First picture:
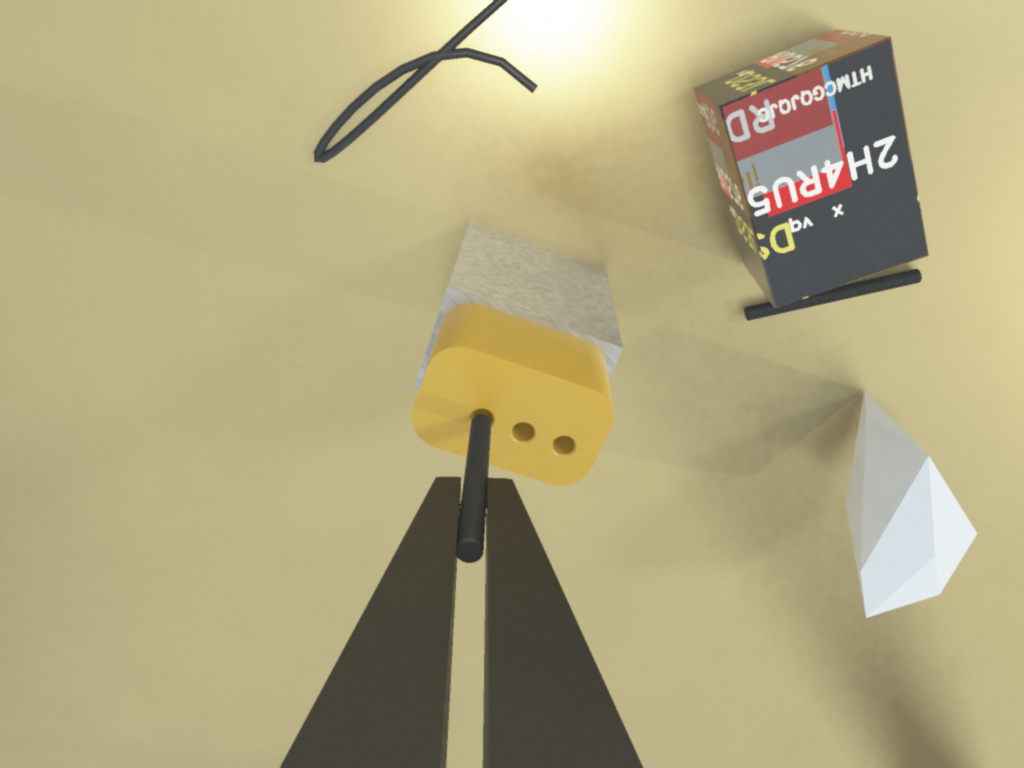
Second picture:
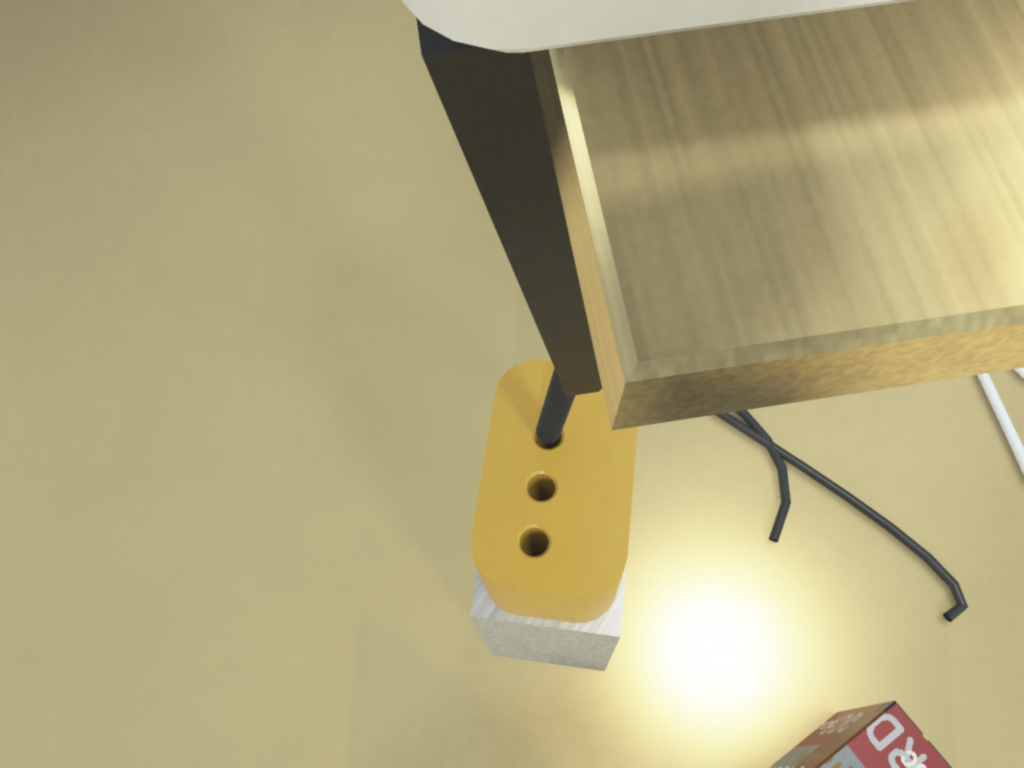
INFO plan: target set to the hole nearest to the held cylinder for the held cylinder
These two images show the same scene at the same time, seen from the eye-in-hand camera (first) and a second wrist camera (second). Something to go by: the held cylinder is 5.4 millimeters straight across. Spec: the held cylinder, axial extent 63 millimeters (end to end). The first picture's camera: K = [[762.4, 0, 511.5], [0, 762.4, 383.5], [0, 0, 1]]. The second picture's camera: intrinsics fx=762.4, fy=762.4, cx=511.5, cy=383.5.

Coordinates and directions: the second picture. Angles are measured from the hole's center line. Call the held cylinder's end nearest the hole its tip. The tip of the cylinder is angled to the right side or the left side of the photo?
It is angled to the left side.
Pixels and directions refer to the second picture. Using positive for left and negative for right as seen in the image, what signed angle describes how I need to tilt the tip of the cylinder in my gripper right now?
-8°
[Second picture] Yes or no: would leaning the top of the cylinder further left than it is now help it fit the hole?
yes
